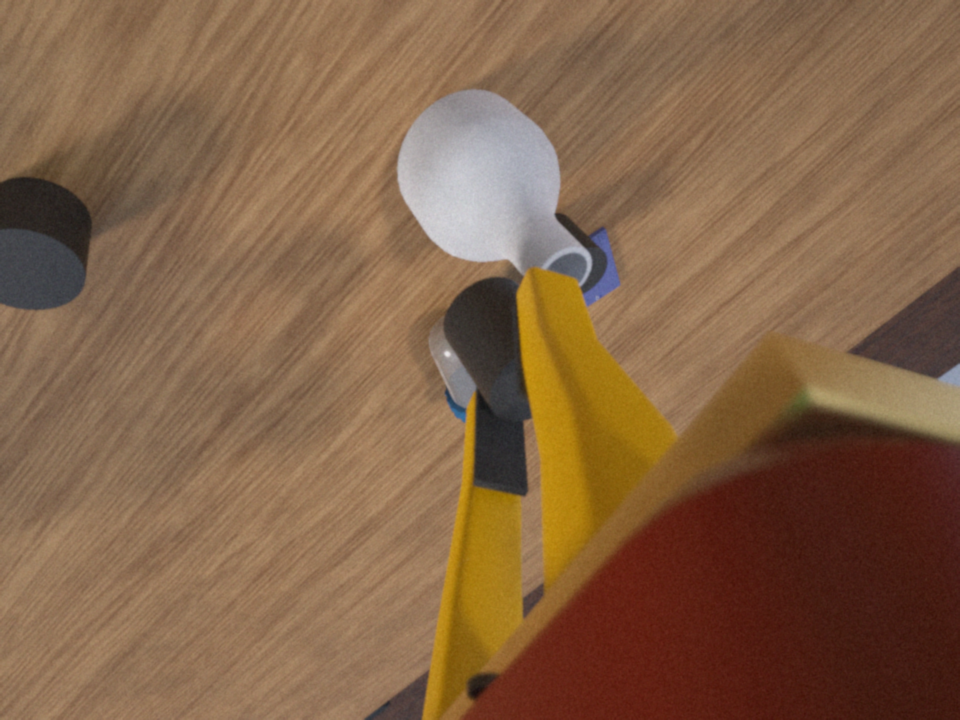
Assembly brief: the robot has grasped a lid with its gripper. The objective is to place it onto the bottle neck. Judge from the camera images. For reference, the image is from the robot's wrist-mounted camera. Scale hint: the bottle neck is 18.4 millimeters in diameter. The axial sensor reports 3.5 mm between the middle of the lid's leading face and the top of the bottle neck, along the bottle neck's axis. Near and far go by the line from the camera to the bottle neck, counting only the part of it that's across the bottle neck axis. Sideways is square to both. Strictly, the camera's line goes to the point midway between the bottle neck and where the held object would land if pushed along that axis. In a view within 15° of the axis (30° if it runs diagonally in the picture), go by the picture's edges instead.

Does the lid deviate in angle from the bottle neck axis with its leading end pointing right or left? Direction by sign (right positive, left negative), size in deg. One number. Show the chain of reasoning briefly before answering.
Leading end at (484, 315)
10 mm back along its center line: (501, 337)
If it were straight, that would be at (500, 339)
The difference has a component of 2.1 px right
At about 3.82 px/mm, that's 2.1 / 3.82 = 0.5 mm
Its back end leans asin(0.5 / 10) = 3° that way, so its leading end points left
Answer: -3
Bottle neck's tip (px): (564, 275)
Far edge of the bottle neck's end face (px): (575, 292)
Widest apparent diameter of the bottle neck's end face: 66 px
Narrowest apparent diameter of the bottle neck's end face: 42 px
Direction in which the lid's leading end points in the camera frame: [-0.41, -0.61, 0.68]
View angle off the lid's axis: 44 deg
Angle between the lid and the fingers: 26 deg
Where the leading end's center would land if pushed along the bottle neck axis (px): (479, 308)
